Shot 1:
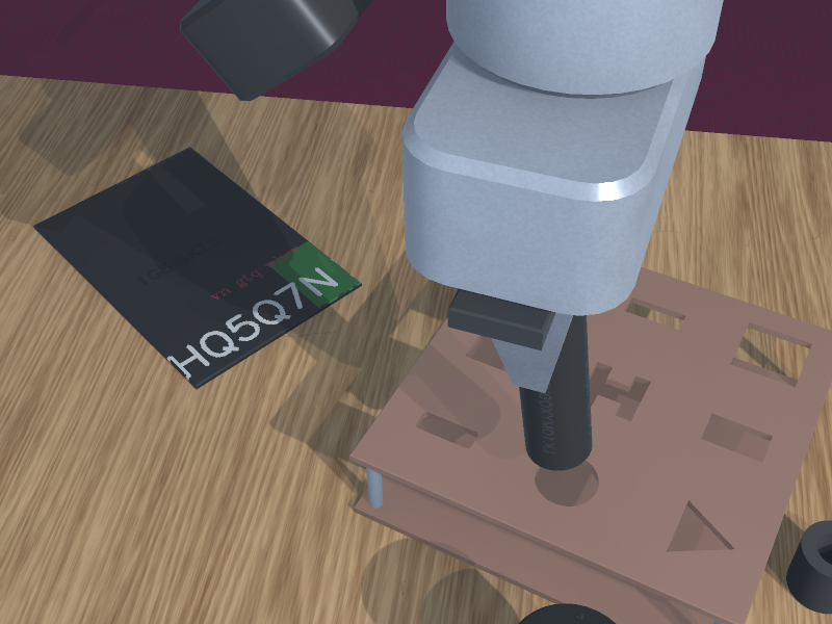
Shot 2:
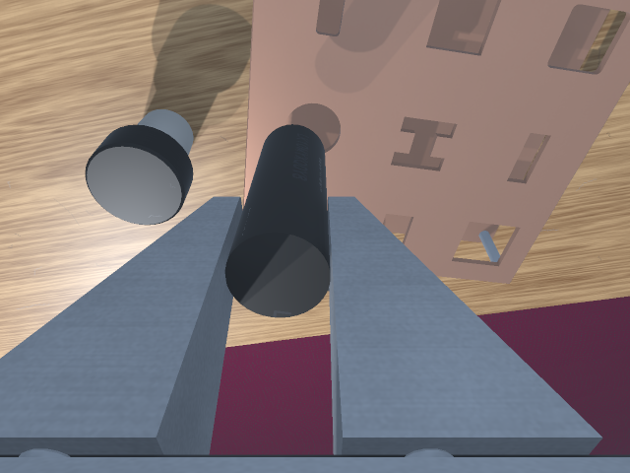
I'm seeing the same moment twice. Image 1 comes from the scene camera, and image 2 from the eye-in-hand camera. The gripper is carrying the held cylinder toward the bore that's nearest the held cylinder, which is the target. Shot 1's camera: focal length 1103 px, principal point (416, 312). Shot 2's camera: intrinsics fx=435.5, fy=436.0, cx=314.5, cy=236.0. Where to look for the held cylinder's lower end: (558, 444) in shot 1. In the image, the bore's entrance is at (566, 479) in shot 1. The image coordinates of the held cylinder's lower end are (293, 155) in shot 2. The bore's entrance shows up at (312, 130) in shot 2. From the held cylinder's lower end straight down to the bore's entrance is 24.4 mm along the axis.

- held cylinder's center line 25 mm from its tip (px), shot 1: (554, 388)
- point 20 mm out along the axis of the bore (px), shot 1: (572, 440)
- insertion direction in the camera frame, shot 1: [0.01, 0.69, 0.72]
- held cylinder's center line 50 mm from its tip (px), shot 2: (282, 239)
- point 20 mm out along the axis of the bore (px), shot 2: (312, 157)
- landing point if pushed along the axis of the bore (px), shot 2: (296, 122)
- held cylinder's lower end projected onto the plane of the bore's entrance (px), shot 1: (552, 491)
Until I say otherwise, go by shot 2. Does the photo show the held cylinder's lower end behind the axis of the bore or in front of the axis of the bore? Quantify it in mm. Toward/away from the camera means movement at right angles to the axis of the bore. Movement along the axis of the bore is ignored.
in front, 2.7 mm
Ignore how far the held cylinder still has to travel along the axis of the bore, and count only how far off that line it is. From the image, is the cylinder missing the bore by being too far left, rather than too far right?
Yes
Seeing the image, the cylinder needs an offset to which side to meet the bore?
The right
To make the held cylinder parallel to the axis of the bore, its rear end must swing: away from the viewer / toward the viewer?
away
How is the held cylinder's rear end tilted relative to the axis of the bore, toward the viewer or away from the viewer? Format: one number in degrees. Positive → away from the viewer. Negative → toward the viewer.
-8
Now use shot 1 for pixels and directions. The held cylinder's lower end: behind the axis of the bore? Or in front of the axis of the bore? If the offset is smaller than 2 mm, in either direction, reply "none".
in front
